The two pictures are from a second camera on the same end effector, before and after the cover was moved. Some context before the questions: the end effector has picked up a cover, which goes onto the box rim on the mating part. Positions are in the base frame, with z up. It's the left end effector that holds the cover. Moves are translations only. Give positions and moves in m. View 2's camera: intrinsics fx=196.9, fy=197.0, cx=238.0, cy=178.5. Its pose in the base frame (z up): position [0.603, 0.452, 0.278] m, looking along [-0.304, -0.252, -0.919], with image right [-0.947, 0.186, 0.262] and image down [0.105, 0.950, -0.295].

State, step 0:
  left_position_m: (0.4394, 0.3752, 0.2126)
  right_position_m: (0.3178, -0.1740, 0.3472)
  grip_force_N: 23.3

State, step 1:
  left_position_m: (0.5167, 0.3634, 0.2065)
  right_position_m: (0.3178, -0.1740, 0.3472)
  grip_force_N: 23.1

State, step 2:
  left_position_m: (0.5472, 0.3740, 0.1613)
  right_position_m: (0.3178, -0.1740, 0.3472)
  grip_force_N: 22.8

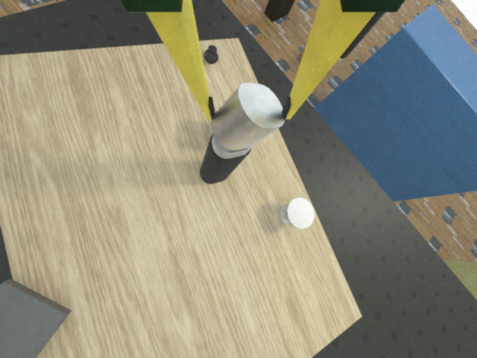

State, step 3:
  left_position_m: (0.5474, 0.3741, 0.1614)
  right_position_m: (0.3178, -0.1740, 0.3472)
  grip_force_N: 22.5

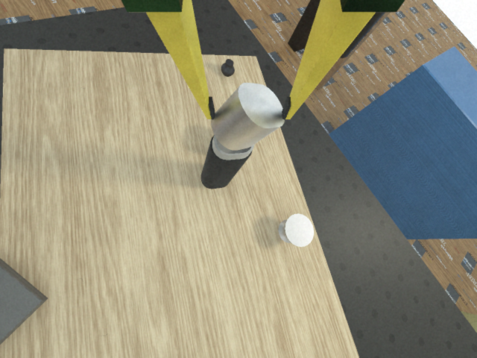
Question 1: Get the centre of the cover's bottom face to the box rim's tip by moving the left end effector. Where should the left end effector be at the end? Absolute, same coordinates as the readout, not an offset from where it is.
(0.5426, 0.3742, 0.1433)
